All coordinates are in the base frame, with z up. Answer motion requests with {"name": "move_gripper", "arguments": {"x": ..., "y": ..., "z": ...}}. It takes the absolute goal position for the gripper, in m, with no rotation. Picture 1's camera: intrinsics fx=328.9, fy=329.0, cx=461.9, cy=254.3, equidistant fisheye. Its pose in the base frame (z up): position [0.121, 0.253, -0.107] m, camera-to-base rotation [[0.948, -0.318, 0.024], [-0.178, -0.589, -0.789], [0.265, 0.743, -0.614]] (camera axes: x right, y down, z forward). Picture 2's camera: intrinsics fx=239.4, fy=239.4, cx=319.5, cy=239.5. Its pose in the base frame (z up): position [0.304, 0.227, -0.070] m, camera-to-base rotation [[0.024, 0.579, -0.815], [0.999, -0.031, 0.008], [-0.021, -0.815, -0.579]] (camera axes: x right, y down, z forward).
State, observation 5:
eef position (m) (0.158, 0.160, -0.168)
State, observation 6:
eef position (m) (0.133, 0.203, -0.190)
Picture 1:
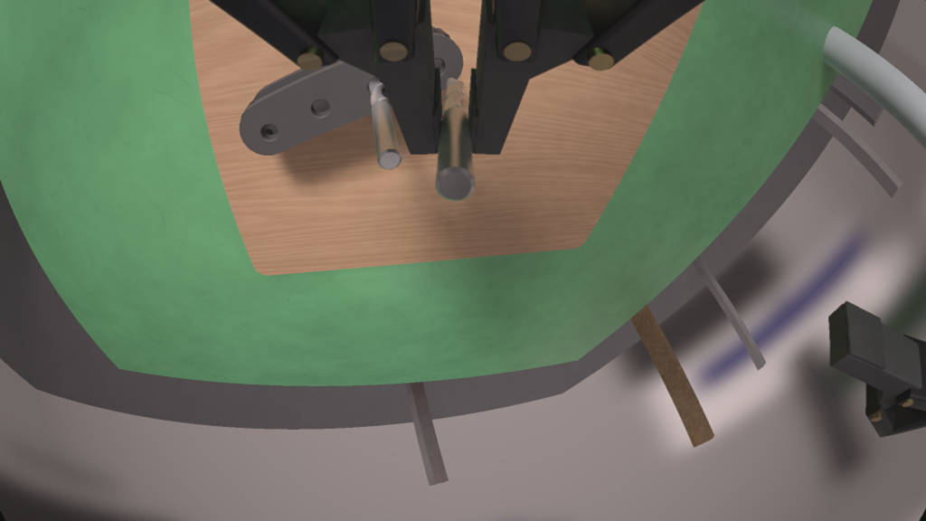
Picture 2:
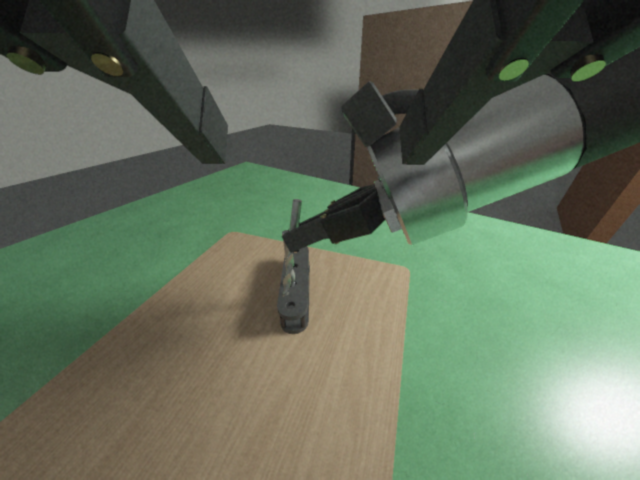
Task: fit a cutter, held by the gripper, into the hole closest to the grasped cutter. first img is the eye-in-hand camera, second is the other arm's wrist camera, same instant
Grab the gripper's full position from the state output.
(0.133, 0.203, -0.190)
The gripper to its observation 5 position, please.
{"name": "move_gripper", "arguments": {"x": 0.158, "y": 0.160, "z": -0.168}}
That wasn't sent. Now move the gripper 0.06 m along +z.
{"name": "move_gripper", "arguments": {"x": 0.133, "y": 0.203, "z": -0.130}}
